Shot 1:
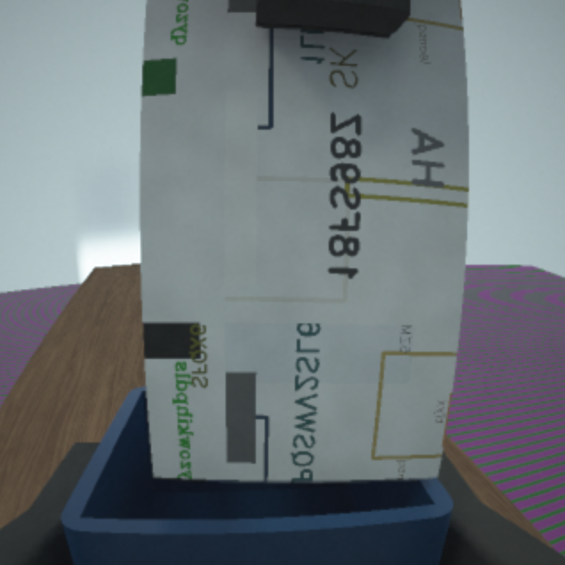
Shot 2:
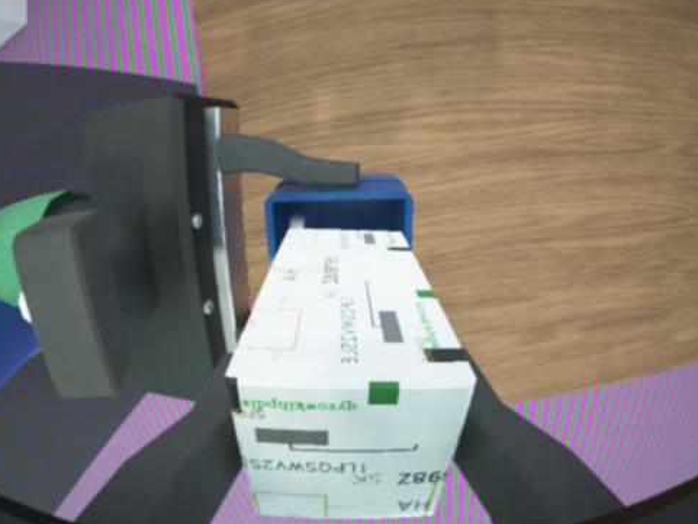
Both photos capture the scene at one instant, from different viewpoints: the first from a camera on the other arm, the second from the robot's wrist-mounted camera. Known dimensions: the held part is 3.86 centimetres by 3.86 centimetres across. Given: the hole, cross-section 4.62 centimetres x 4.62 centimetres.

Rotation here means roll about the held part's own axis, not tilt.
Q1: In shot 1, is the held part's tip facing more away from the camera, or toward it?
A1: Away
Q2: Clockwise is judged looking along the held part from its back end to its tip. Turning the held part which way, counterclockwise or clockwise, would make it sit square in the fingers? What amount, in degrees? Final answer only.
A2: 3° counterclockwise
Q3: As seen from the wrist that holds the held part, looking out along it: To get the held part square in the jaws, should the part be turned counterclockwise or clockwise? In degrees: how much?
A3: 3° counterclockwise
